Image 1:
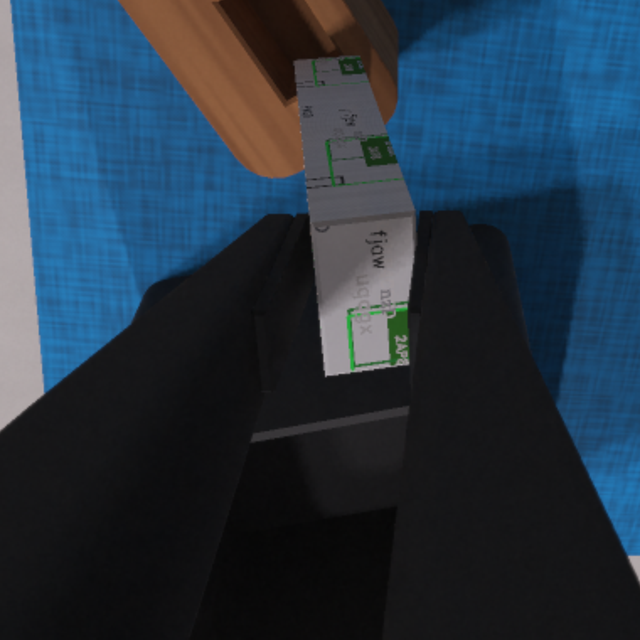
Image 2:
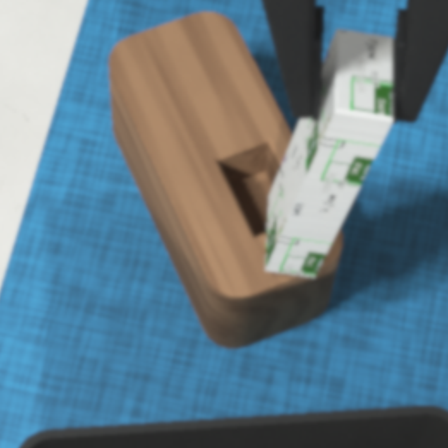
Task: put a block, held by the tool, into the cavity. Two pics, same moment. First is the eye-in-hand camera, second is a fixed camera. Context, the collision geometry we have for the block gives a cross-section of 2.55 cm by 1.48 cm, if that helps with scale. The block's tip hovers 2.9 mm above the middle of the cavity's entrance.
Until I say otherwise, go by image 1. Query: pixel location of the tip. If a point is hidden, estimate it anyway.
(331, 109)

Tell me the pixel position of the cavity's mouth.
(284, 36)

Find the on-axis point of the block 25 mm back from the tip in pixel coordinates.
(338, 147)

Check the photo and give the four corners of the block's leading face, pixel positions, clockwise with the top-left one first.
(296, 62), (356, 57), (363, 155), (306, 160)

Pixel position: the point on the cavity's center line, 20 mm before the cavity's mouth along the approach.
(272, 67)

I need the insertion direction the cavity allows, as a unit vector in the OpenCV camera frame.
[-0.07, -0.42, 0.91]

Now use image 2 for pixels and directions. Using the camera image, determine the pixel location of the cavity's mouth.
(261, 187)

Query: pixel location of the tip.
(290, 237)

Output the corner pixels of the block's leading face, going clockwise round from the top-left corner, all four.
(270, 198), (314, 205), (312, 276), (266, 270)

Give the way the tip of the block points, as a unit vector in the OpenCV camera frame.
[-0.16, 0.50, 0.85]

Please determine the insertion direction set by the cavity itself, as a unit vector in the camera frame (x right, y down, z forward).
[-0.01, 0.45, 0.89]

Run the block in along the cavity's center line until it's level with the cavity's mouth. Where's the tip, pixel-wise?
(290, 241)

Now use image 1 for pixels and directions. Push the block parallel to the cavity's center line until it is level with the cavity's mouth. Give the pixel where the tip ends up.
(332, 105)

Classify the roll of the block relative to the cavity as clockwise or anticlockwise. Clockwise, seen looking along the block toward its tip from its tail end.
clockwise

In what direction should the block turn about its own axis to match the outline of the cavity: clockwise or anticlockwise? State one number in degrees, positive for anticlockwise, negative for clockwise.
28

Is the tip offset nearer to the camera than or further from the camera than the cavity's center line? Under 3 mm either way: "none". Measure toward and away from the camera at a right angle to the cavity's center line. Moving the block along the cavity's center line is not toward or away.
further

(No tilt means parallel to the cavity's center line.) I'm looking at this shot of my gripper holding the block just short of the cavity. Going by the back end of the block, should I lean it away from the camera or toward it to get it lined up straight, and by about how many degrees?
Away from the camera, 7°

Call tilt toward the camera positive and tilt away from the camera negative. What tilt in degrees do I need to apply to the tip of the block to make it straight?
+7°

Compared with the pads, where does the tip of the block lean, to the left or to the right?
left

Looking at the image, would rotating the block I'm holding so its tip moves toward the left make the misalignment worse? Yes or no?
Yes

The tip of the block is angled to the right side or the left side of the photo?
It is angled to the left side.

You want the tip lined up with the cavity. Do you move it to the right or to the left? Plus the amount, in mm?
15 mm left

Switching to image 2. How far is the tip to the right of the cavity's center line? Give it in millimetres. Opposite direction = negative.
11

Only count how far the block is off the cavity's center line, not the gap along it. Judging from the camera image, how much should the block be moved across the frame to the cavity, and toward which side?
11 mm toward the left

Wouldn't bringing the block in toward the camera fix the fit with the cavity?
No
